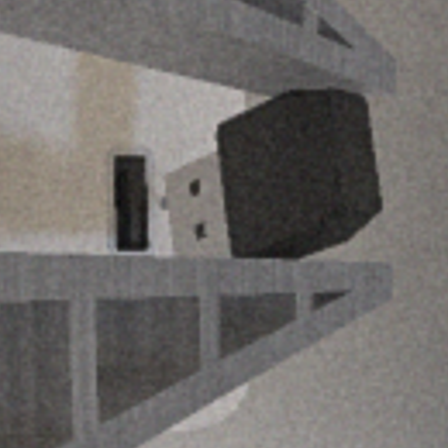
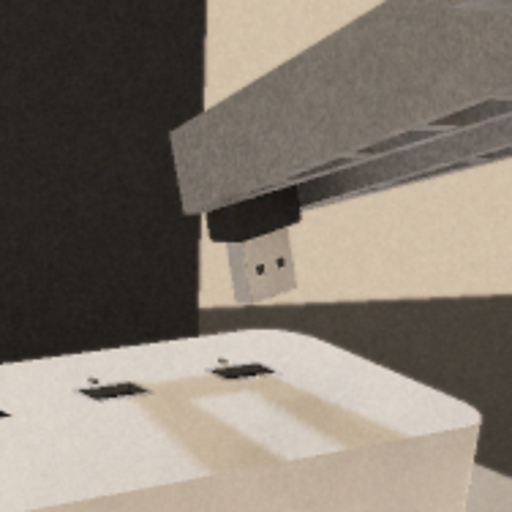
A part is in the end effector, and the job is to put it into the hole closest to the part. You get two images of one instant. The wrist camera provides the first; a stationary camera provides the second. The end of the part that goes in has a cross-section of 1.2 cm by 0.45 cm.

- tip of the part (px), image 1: (181, 223)
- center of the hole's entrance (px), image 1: (131, 203)
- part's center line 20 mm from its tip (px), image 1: (291, 177)
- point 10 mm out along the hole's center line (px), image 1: (161, 193)
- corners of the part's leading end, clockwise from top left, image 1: (162, 174), (188, 177), (200, 271), (174, 270)
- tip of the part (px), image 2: (266, 296)
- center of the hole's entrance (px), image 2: (242, 371)
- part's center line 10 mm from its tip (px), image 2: (258, 242)
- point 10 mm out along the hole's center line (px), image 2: (251, 319)
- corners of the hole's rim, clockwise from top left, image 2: (209, 370), (257, 363), (276, 372), (228, 379)
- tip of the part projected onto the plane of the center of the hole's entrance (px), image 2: (254, 367)
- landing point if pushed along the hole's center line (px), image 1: (138, 234)
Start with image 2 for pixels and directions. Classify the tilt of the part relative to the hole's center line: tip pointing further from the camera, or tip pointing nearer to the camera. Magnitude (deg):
nearer, 3°
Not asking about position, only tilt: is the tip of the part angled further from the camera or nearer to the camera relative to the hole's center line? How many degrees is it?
nearer, 3°
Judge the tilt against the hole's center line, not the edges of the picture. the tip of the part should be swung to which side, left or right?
left
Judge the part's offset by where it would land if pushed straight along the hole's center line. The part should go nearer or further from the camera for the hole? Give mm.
Nearer, 3.6 mm.
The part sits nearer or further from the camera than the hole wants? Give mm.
Further, 3.6 mm.
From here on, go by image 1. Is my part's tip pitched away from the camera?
No.
